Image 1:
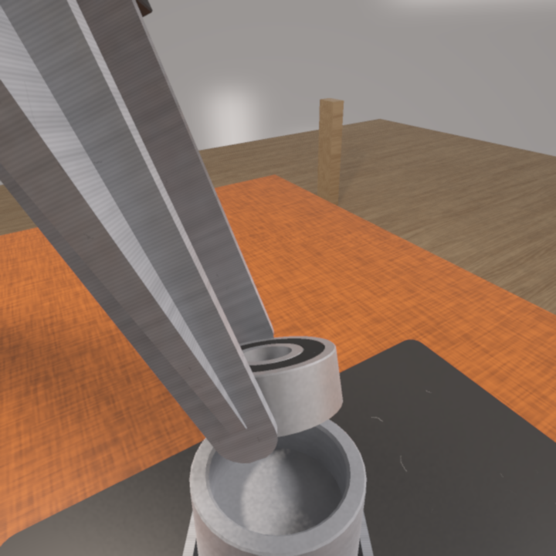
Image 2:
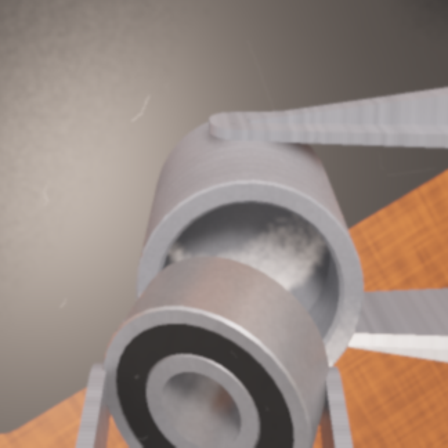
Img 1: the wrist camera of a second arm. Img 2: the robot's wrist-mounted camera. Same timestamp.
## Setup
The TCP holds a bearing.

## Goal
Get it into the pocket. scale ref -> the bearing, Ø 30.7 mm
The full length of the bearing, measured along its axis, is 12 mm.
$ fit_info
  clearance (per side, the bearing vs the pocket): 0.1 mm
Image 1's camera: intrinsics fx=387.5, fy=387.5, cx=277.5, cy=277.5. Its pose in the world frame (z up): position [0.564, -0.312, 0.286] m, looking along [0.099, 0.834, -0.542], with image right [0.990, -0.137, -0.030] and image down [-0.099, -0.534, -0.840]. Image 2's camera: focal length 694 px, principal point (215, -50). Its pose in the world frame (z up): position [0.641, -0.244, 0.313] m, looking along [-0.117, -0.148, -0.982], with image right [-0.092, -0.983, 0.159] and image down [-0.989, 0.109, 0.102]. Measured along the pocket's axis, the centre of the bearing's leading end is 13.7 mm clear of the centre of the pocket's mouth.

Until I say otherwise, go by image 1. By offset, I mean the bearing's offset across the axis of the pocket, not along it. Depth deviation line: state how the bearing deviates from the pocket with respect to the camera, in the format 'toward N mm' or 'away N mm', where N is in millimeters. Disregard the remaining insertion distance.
away 4 mm
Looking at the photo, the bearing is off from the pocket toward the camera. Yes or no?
No
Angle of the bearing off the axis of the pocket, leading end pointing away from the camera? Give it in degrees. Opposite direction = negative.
-20
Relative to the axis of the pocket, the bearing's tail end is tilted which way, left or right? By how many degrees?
Left, 8 deg
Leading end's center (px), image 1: (272, 405)
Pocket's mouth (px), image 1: (278, 464)
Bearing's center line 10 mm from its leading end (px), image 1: (266, 360)
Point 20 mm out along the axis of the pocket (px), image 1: (278, 393)
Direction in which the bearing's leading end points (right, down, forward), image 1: [0.13, 0.99, 0.06]
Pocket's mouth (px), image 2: (249, 292)
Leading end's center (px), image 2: (228, 349)
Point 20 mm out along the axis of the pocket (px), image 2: (255, 371)
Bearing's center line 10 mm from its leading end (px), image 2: (205, 400)
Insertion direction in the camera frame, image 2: [0.01, -0.07, 1.00]
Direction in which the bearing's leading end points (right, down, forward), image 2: [0.35, -0.18, 0.92]
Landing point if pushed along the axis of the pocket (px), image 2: (227, 298)
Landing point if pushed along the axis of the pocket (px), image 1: (273, 451)
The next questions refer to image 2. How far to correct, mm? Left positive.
-4 mm
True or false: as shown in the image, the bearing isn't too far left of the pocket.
False
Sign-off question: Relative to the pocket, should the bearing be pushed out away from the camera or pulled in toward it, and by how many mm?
In toward the camera, 1 mm
